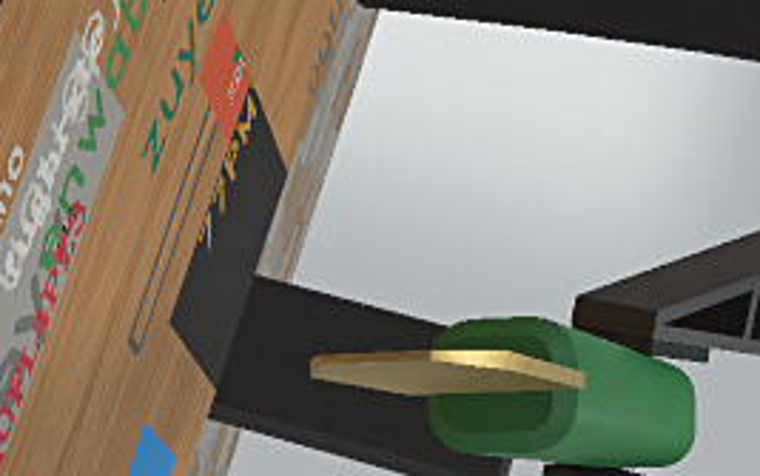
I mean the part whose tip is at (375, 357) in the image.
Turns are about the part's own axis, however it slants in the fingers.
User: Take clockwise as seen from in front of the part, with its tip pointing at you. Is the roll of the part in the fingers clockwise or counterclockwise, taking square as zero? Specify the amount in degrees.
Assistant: counterclockwise, 13°
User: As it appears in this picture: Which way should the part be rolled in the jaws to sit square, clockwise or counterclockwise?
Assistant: clockwise
